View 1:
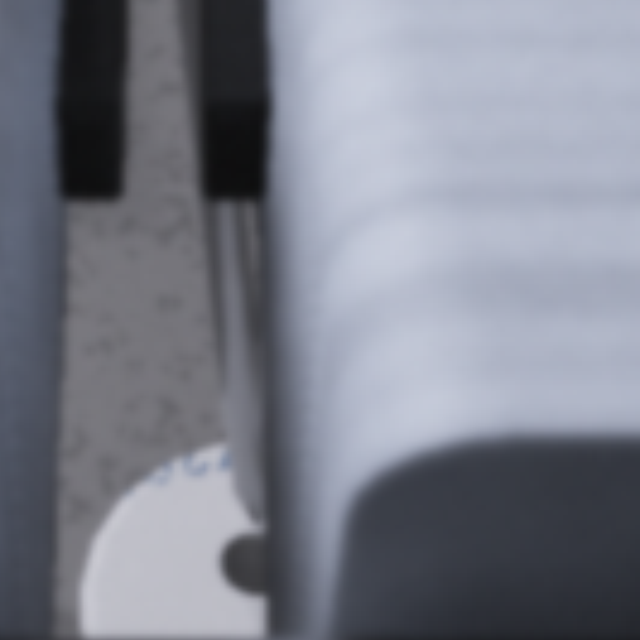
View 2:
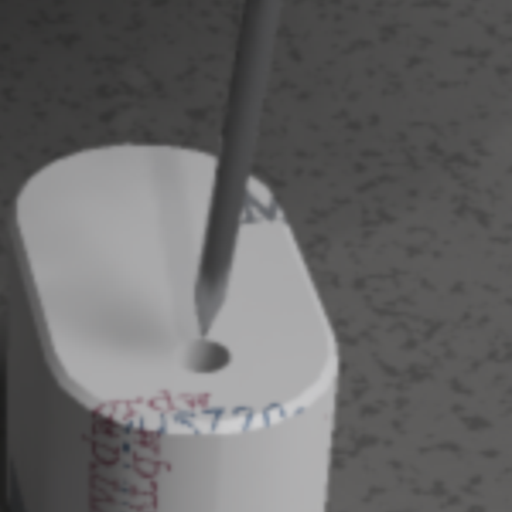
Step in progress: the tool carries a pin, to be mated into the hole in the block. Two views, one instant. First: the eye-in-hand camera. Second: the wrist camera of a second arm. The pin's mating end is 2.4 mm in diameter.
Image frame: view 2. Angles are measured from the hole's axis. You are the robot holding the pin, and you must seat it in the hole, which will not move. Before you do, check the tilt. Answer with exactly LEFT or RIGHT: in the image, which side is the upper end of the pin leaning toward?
RIGHT
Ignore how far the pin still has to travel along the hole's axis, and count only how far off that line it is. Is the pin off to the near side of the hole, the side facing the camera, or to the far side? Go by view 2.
near
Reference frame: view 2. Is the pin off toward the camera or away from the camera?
toward the camera
